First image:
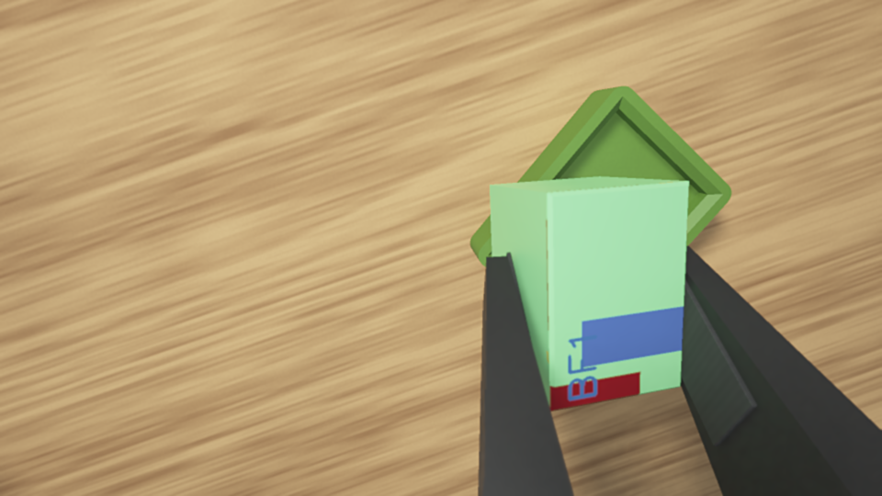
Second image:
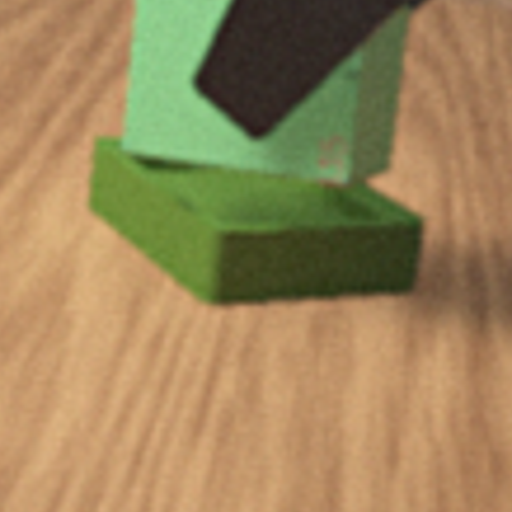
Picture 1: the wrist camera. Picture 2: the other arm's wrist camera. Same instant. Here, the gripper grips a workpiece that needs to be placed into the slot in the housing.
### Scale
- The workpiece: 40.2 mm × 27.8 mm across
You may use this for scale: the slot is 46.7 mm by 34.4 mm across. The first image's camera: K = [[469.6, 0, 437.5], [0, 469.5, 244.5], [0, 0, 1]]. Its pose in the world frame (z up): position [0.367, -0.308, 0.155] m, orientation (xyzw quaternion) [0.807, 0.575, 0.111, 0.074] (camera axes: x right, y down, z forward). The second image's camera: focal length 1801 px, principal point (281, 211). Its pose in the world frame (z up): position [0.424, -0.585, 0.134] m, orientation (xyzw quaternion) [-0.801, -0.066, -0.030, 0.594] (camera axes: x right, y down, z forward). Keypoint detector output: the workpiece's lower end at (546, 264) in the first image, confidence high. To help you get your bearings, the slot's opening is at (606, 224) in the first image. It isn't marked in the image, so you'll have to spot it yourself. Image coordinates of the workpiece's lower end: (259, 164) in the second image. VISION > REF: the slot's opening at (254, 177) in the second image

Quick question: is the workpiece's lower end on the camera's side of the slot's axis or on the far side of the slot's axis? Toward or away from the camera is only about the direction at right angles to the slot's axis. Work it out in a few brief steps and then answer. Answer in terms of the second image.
The second image: leading end at (259, 164), slot at (254, 177)
The first image: leading end at (546, 264), slot at (606, 224)
Let g be the gap along the axis, d the offset away from the second image's camera, and s the offset to the right in the second image
s ≈ 0.5 mm
In the second image it looks 2.4 mm out along the axis: 0.96 g + 0.28 d = 2.4
In the first image it looks 14.5 mm across the axis (down is positive): -0.72 d + 0.7 s = 14.5
Solving: g = 8.2 mm, d = -19.7 mm
=> camera's side

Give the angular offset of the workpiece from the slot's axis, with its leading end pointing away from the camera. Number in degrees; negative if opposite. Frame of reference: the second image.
-9

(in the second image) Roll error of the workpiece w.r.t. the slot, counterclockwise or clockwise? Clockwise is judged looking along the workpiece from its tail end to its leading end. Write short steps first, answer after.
Across its leading end, its midline runs from (156, 149) to (365, 180)
Matched to the slot, that would run from (208, 148) to (315, 182)
So it's rolled about 42° counterclockwise
=> counterclockwise
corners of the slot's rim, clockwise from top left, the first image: (622, 108), (712, 195), (591, 328), (498, 254)
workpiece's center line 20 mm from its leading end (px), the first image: (591, 284)
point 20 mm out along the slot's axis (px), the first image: (646, 243)
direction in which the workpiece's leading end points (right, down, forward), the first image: [-0.23, -0.17, 0.96]
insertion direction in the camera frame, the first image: [-0.10, -0.25, 0.96]
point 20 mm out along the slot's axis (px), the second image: (267, 73)
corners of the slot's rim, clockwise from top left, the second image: (120, 143), (276, 140), (397, 214), (228, 221)
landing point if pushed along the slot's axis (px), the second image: (253, 209)
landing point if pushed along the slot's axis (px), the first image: (536, 254)

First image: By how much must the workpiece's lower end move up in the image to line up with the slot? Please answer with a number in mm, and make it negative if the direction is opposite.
7.6

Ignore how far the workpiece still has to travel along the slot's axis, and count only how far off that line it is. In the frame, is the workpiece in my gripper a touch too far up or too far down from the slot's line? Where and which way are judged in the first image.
down
